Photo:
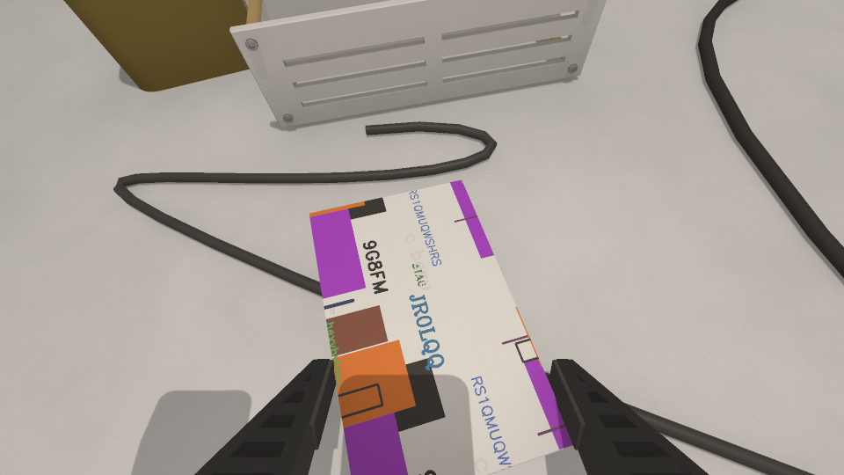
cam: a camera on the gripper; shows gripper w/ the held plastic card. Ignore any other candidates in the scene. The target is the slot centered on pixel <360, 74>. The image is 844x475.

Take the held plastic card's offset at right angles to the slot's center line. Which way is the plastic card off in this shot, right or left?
It's off to the right.
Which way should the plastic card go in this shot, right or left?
It should go left.
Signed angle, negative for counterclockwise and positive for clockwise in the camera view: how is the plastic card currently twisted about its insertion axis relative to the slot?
5°
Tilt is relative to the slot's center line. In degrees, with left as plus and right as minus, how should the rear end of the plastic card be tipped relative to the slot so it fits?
+6°
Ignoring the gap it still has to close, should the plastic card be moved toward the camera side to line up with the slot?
Yes
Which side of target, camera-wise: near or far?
Far.
